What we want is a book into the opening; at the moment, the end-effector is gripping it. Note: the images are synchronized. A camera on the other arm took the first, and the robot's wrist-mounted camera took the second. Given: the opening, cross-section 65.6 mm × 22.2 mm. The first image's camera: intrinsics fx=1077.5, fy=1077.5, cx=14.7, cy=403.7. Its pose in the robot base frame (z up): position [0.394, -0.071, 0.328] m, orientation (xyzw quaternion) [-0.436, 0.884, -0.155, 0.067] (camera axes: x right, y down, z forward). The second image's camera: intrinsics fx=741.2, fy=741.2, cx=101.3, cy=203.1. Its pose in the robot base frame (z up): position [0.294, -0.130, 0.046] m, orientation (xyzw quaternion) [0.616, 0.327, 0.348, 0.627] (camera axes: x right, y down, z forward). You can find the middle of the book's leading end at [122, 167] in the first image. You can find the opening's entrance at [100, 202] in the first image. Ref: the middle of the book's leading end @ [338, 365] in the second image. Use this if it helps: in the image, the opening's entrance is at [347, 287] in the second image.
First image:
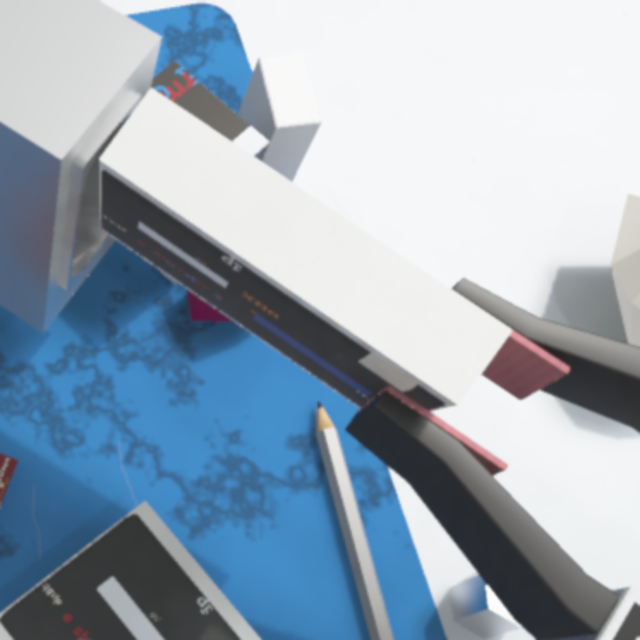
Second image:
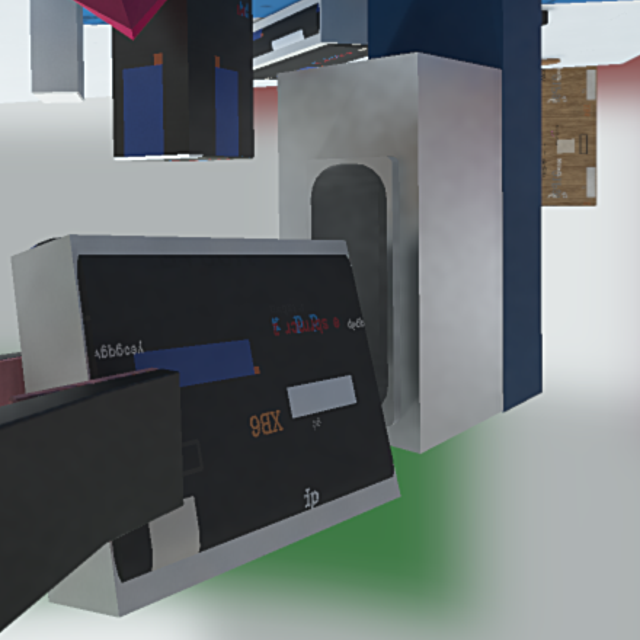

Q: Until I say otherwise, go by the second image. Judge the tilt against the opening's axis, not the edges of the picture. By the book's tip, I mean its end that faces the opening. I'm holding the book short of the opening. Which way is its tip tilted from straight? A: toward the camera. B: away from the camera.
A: B
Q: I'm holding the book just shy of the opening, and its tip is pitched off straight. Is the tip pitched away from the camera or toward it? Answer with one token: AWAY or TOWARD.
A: AWAY
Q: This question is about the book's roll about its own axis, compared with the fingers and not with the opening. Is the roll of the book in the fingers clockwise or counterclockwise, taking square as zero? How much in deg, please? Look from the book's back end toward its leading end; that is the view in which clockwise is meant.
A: 12 deg counterclockwise
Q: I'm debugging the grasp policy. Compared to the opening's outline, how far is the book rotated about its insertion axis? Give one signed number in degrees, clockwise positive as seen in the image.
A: -16°
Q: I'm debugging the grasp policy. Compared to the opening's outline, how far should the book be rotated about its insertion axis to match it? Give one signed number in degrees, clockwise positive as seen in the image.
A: 16°
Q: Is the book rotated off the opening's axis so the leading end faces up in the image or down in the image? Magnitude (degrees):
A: 4 deg down
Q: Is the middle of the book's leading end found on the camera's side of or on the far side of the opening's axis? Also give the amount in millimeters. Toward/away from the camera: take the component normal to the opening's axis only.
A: 8 mm to the far side
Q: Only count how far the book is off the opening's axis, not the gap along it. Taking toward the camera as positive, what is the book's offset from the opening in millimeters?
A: -8 mm
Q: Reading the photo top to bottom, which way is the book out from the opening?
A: Toward the bottom
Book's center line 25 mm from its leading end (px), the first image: [205, 223]
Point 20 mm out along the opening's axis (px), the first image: [163, 241]
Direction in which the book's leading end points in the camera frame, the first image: [-0.81, -0.58, 0.11]
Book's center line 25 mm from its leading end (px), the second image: [281, 375]
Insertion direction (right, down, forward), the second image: [0.76, -0.03, 0.65]
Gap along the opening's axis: 4 mm
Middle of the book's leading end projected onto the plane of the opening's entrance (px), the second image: [346, 362]
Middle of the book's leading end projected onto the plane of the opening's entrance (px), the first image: [109, 159]
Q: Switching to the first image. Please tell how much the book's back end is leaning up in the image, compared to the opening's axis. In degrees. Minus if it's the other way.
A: -2
